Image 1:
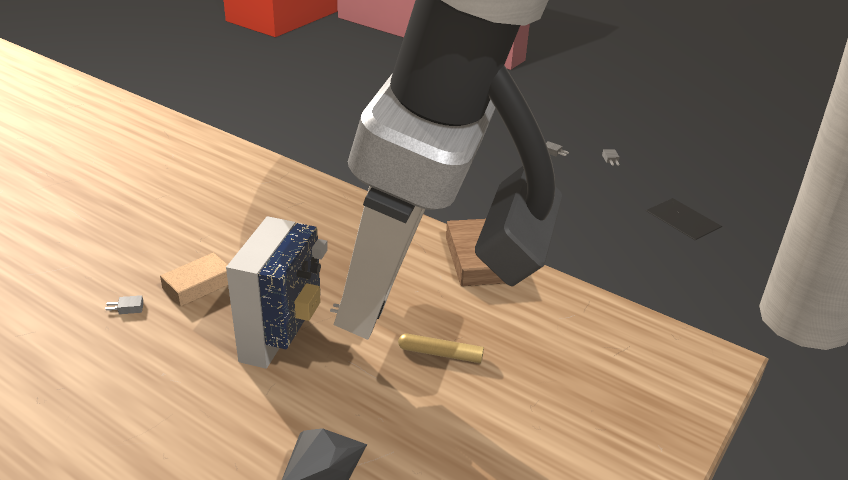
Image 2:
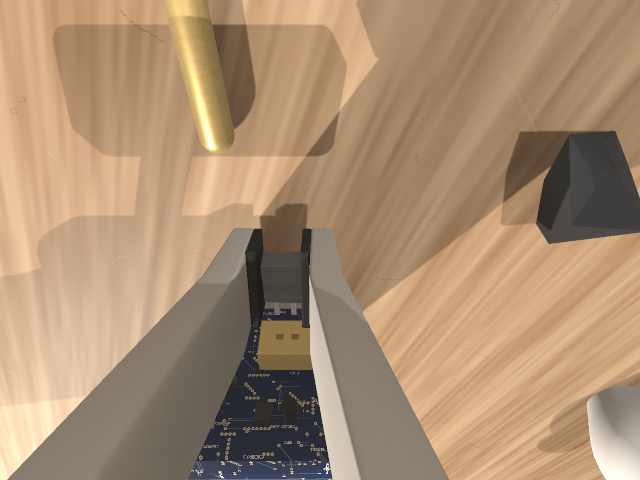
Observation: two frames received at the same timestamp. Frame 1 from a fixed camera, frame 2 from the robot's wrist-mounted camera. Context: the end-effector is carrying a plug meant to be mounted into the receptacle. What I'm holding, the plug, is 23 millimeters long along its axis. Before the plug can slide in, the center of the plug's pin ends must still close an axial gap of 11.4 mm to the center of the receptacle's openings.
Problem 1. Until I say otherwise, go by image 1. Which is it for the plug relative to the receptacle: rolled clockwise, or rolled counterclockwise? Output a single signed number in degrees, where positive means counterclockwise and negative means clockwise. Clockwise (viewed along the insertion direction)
0
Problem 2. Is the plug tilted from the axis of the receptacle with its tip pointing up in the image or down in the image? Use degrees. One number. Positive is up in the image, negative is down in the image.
0
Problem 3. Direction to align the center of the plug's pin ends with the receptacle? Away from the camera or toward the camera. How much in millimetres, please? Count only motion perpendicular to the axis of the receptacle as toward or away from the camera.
Toward, 0.1 mm
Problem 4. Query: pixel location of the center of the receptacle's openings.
(314, 303)
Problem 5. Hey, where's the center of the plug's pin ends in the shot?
(332, 307)
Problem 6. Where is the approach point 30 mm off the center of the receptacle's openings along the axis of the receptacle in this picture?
(360, 313)
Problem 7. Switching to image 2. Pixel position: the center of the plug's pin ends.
(285, 313)
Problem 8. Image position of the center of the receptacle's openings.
(287, 336)
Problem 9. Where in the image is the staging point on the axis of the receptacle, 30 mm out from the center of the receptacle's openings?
(282, 270)
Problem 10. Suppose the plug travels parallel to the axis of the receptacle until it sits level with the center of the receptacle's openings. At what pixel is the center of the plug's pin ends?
(287, 335)
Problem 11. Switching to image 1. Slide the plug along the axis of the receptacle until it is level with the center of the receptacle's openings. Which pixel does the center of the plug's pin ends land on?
(314, 303)
